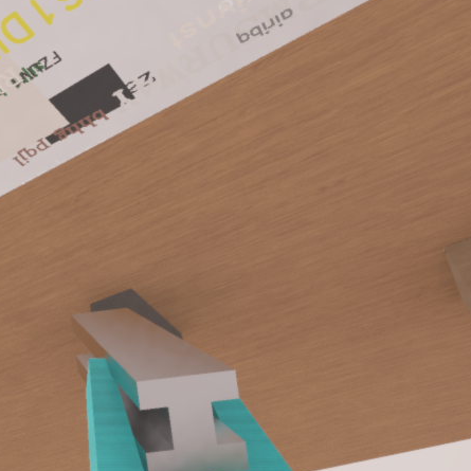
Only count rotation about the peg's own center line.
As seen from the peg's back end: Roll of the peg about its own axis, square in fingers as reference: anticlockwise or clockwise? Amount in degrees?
anticlockwise, 6°
